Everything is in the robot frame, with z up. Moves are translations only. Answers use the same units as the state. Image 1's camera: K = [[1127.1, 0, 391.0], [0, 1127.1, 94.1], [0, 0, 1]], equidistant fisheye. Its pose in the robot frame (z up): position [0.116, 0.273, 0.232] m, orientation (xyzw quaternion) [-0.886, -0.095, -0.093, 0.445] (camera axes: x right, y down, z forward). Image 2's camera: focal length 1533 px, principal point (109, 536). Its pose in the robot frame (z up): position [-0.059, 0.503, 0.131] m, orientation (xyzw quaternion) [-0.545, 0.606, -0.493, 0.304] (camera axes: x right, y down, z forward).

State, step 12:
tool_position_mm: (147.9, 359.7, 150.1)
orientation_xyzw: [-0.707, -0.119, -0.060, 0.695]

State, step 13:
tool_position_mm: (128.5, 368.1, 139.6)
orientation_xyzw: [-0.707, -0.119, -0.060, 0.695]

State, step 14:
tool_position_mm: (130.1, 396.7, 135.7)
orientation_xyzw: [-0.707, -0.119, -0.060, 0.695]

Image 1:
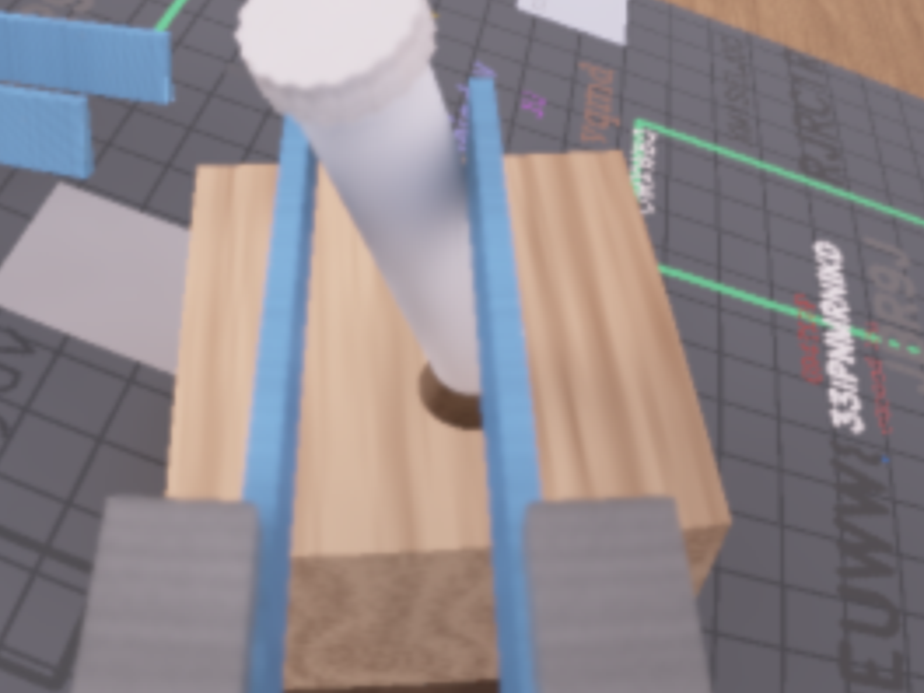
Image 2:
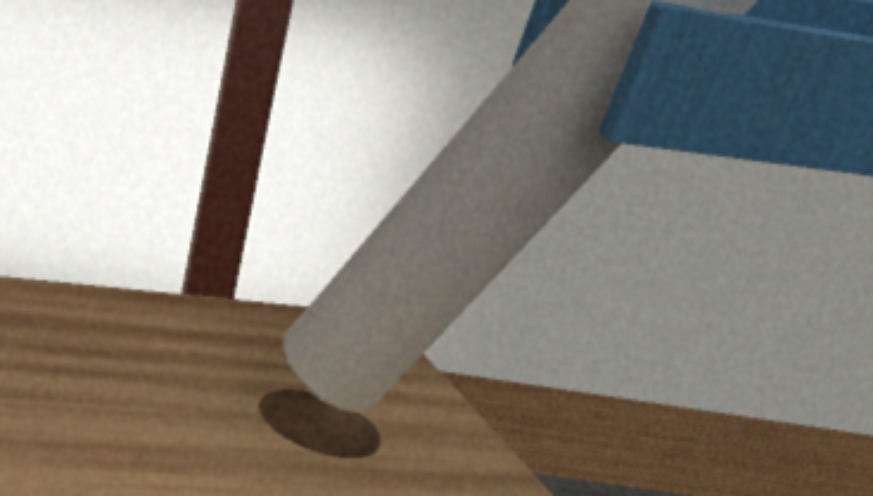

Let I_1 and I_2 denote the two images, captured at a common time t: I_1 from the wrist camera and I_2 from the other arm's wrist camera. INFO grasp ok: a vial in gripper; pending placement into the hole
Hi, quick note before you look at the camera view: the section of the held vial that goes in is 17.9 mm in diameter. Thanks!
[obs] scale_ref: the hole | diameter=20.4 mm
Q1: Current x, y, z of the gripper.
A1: (130.1, 396.7, 135.7)
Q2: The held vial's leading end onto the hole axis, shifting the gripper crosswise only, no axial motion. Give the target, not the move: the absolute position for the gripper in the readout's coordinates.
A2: (129.4, 395.0, 135.5)
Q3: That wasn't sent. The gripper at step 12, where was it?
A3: (147.9, 359.7, 150.1)
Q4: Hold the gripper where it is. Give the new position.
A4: (130.1, 396.7, 135.7)
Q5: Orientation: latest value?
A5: [-0.707, -0.119, -0.060, 0.695]
